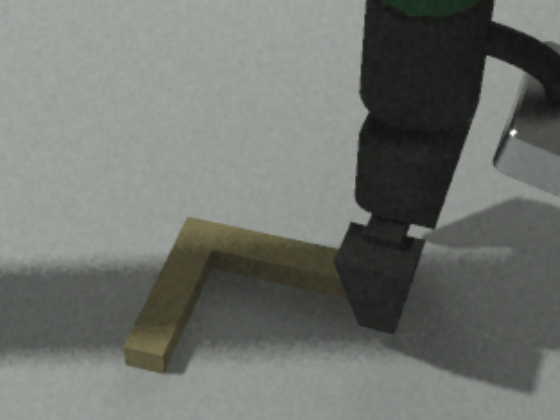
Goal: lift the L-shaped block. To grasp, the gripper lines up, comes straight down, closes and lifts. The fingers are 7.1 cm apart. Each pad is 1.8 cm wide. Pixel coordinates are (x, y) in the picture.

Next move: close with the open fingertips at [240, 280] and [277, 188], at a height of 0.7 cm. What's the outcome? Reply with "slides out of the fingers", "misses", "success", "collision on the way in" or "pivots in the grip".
success
